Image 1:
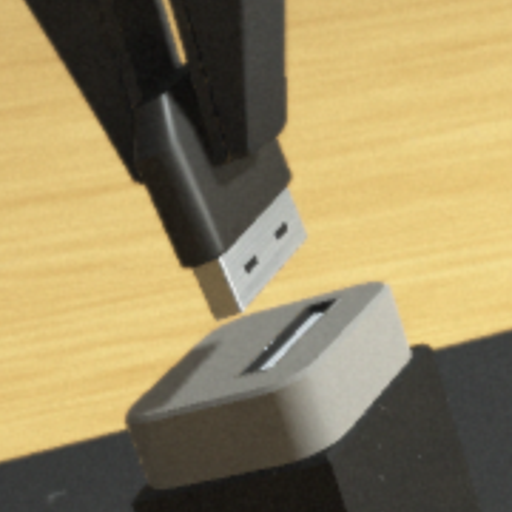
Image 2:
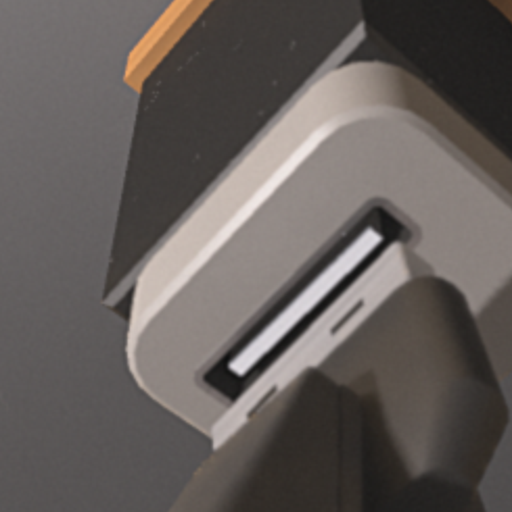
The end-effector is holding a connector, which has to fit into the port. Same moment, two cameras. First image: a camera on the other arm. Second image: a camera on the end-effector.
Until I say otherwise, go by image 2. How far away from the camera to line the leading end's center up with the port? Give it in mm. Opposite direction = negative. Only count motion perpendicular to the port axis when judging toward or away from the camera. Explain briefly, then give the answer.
Image 2: leading end at (319, 351), port at (303, 308)
Image 1: leading end at (262, 278), port at (289, 336)
Let g be the gap along the axis, d the offset away from image 2's camera, and s the offset to the right in image 2
s ≈ 1.4 mm
In image 2 it looks 4.3 mm out along the axis: 0.51 g + 0.86 d - 0.01 s = 4.3
In image 1 it looks 9.6 mm out along the axis: 0.97 g + 0.23 d - 0.07 s = 9.6
Solving: g = 10.2 mm, d = -1.1 mm
Answer: 1.1
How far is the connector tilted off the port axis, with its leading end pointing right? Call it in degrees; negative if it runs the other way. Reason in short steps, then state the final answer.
Leading end at (319, 351)
10 mm back along its center line: (330, 407)
If it were straight, that would be at (322, 408)
The difference has a component of 7.9 px right
At about 10.68 px/mm, that's 7.9 / 10.68 = 0.7 mm
Its back end leans asin(0.7 / 10) = 4° that way, so its leading end points left
Answer: -4
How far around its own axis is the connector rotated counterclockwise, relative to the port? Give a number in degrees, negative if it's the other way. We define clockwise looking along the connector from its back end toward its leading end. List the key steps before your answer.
Across its leading end, its midline runs from (228, 441) to (417, 253)
Matched to the port, that would run from (228, 441) to (417, 253)
So it's rolled about 0°
Answer: 0
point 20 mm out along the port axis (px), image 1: (247, 213)
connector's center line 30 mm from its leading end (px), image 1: (183, 92)
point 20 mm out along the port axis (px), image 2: (308, 417)
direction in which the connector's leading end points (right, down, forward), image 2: [-0.09, -0.59, 0.80]
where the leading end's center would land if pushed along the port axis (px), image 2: (316, 298)
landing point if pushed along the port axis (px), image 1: (284, 340)
